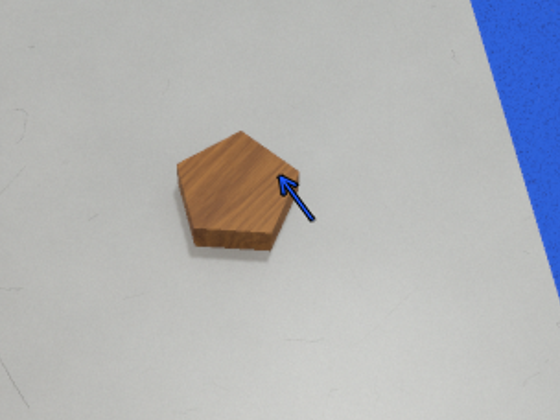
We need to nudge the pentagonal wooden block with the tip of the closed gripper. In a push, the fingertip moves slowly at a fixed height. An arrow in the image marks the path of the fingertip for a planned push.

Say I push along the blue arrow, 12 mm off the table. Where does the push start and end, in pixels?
From (311, 218) to (280, 177)

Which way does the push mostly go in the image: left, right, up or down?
up

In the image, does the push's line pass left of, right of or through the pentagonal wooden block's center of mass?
Right of it

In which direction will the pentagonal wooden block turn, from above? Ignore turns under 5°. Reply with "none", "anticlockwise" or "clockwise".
anticlockwise
